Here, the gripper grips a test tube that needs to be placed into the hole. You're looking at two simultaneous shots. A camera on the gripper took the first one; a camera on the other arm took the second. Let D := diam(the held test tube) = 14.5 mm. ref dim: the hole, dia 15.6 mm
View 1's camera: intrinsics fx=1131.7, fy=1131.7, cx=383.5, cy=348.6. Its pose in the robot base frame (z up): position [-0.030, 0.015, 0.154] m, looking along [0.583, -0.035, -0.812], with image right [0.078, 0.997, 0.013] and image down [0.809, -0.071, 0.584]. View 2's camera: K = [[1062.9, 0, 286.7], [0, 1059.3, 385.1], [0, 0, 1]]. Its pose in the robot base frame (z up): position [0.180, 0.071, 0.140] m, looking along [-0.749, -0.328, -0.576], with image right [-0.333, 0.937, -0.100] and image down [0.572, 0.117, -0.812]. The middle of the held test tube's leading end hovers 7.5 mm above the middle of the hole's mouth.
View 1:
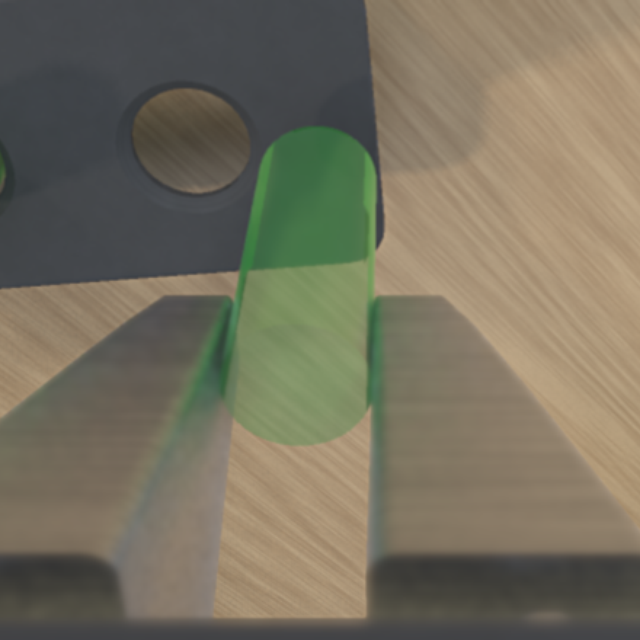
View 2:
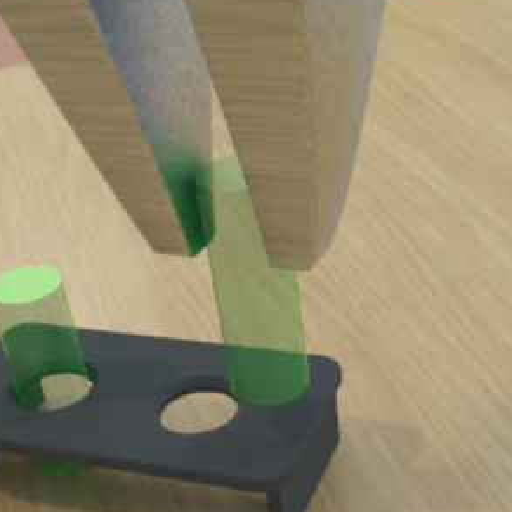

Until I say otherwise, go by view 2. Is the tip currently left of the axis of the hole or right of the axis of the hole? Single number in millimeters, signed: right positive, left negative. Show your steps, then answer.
Tip at (270, 386), hole at (197, 403)
Gap along the axis ≈ 7.5 mm
Pushed straight in, it lands at (275, 418)
Its miss has a component of 74.7 px right
Scale that way ≈ 5.21 px/mm
Offset = 74.7 / 5.21 = 14.3 mm
Answer: 14.3
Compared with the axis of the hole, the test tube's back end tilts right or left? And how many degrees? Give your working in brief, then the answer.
Tip at (270, 386)
30 mm back along its center line: (249, 242)
If it were straight, that would be at (251, 243)
The difference has a component of 2.0 px left
At about 5.92 px/mm, that's 2.0 / 5.92 = 0.3 mm
Its back end leans asin(0.3 / 30) = 1° that way, so its tip points right
Answer: Left, 1°
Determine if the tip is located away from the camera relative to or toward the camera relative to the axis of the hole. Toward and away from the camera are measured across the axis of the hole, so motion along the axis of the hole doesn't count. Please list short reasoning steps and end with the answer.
View 2: tip at (270, 386), hole at (197, 403)
View 1: tip at (318, 176), hole at (189, 149)
Let g be the gap along the axis, d the offset away from view 2's camera, and s the offset to the right in view 2
s ≈ 14.3 mm
In view 2 it looks 0.5 mm out along the axis: 0.82 g + 0.58 d - 0.02 s = 0.5
In view 1 it looks -1.6 mm out along the axis: 0.46 g - 0.55 d - 0.7 s = -1.6
Solving: g = 7.4 mm, d = -9.1 mm
Answer: Toward
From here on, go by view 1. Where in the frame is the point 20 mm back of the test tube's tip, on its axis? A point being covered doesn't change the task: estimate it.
(309, 260)
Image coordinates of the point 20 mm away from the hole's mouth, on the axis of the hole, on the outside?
(167, 226)
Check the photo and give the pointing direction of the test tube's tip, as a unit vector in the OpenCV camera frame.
[0.00, -0.58, 0.81]
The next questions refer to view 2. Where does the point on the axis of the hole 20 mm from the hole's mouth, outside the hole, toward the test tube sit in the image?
(181, 316)
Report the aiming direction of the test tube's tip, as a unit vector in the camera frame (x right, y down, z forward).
[0.11, 0.81, 0.57]
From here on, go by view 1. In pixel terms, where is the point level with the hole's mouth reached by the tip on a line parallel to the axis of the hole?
(320, 150)
